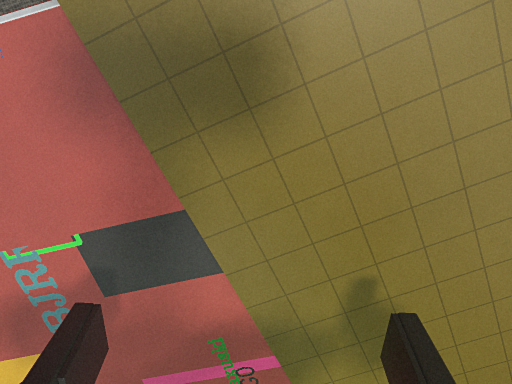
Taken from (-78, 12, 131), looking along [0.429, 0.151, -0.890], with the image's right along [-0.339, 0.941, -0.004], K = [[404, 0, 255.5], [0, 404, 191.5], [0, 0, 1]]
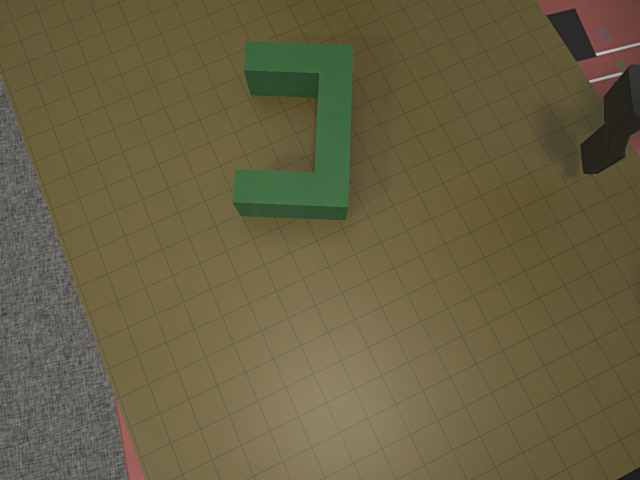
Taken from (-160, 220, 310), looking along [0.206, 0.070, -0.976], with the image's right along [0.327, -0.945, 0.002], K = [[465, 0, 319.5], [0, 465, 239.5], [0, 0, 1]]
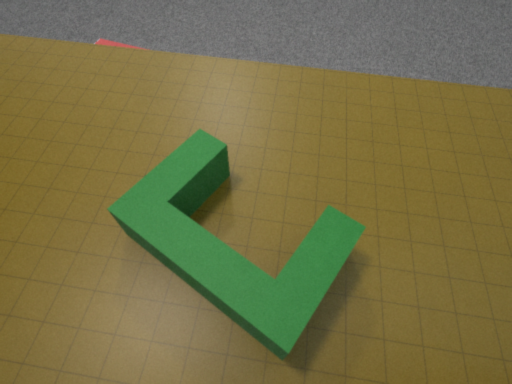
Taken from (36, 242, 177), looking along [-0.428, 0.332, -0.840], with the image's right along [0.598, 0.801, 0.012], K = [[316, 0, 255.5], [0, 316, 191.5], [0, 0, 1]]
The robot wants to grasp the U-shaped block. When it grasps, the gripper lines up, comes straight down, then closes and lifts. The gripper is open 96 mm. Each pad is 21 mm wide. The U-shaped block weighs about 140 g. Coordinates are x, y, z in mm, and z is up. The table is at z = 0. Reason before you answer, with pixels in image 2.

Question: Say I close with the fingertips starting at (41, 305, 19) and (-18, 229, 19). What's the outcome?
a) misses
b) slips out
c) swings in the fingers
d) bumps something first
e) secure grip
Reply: Open fingertips: (299, 31) and (375, 136)
Their height above the table: 19 mm
Way in: clear.
The fingers overlap it by 13 mm from their tips.
They meet a corner or a slope.
That's too steep for friction to hold.
Answer: b
